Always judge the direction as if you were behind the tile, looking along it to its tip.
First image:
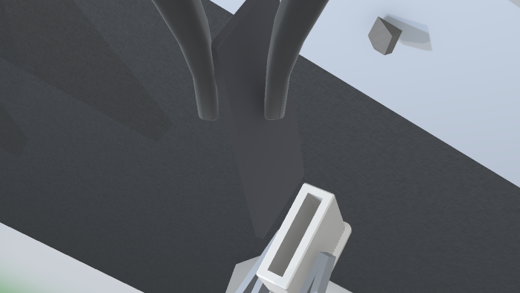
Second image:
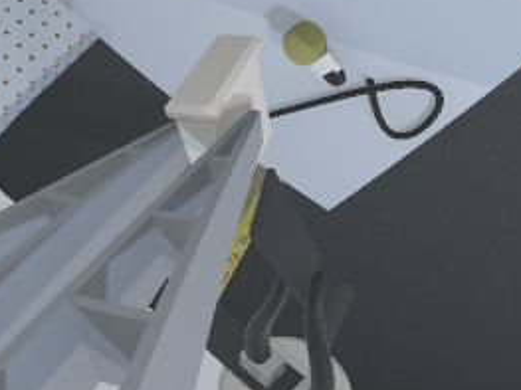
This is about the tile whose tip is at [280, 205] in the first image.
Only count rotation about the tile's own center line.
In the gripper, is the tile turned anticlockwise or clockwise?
Clockwise
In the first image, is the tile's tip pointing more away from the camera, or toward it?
Away
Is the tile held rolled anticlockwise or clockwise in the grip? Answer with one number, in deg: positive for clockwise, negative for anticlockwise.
31
